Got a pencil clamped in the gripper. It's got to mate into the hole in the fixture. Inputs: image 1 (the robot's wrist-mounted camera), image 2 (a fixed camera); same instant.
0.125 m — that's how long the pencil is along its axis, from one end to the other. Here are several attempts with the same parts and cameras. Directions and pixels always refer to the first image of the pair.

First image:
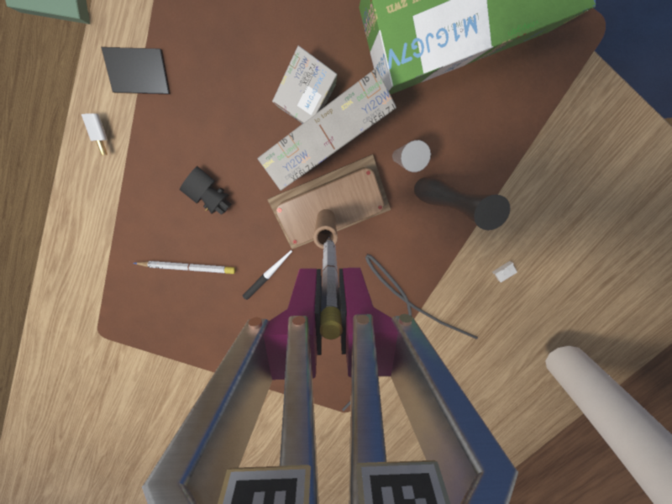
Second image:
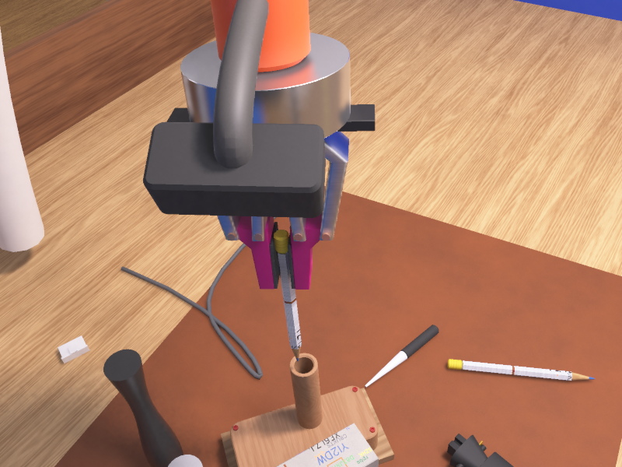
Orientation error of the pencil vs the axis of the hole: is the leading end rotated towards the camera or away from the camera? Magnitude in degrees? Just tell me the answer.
0°

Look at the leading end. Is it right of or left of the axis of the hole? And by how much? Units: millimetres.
3 mm right

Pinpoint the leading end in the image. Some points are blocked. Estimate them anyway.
(329, 237)

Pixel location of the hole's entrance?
(325, 237)

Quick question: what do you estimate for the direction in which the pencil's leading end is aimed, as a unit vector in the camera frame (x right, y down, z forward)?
[-0.03, -0.38, 0.93]

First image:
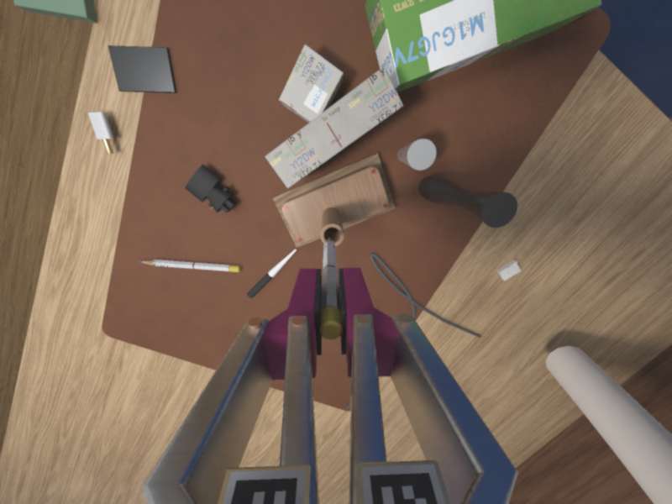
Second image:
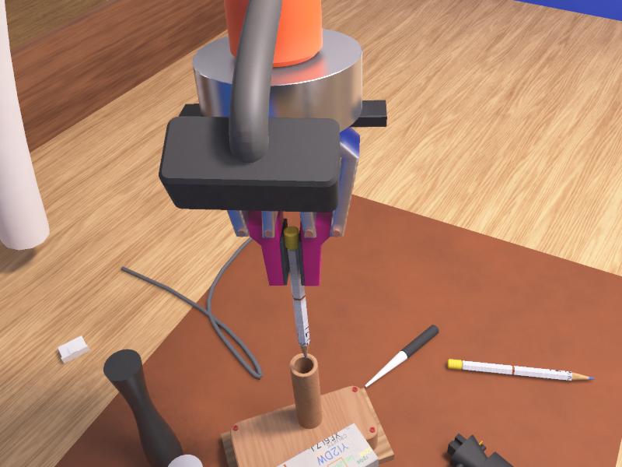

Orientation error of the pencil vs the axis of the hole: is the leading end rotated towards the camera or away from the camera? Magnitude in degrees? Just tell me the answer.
0°

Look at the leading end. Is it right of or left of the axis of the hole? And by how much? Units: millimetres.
2 mm left

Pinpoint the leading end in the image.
(329, 237)

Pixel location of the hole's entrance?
(332, 235)

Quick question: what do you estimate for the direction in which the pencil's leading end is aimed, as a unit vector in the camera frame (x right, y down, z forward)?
[-0.03, -0.38, 0.93]

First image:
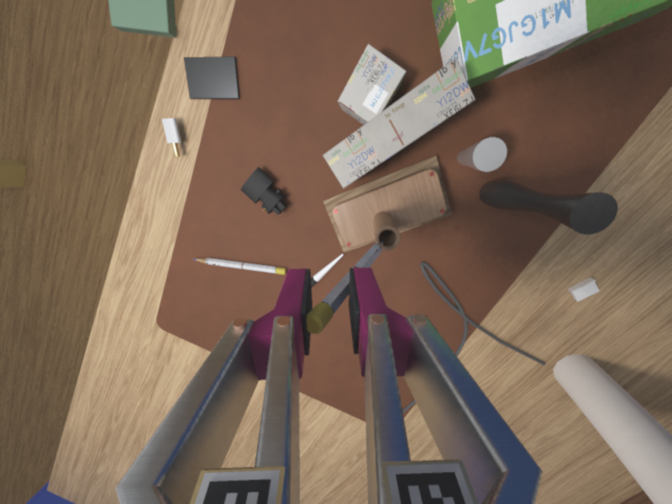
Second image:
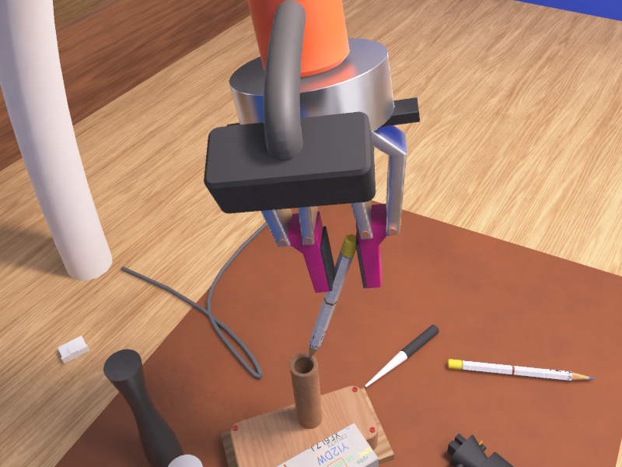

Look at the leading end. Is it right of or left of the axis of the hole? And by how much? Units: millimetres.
4 mm left

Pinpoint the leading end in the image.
(382, 242)

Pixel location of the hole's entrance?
(387, 238)

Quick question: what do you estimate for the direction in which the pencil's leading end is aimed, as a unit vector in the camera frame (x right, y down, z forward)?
[0.37, -0.33, 0.87]

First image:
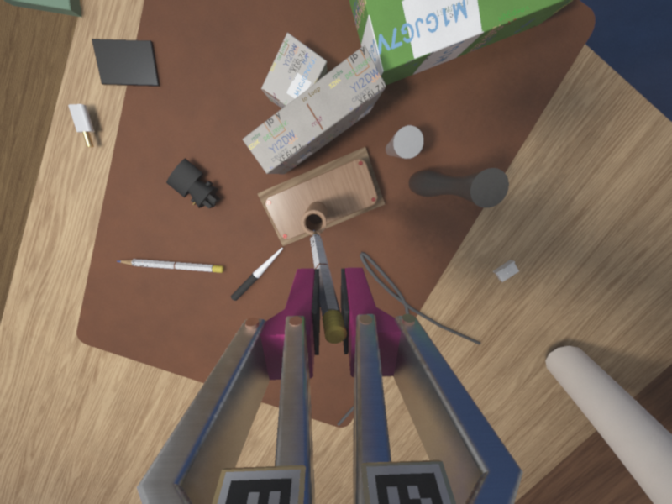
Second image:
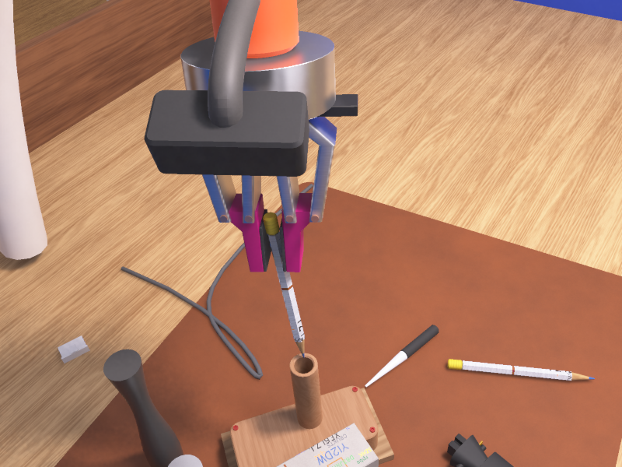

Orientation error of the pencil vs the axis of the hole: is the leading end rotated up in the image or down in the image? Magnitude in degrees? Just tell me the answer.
8° up

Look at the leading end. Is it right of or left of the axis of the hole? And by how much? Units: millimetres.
0 mm

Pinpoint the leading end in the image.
(314, 230)

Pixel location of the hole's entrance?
(313, 222)

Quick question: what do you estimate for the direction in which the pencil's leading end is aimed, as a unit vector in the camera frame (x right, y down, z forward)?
[-0.14, -0.44, 0.89]
